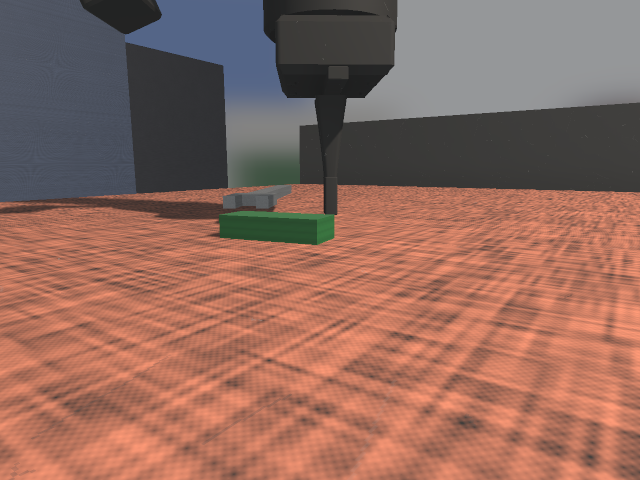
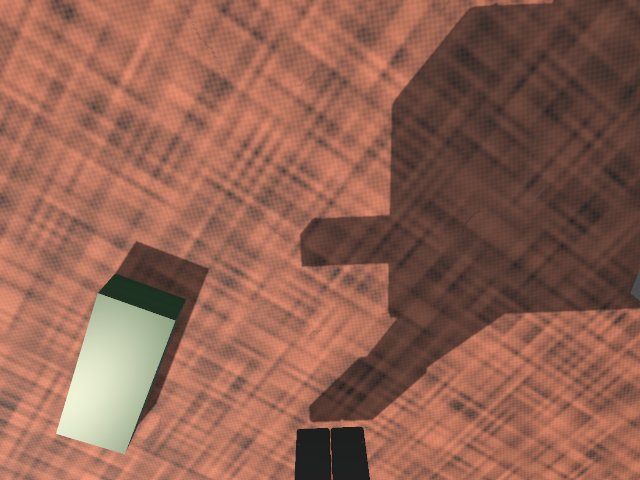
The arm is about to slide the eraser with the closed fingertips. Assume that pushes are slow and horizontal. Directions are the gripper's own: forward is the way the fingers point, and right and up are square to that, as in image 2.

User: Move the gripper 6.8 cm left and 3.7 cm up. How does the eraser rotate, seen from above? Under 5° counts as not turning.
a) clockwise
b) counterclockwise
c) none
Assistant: b
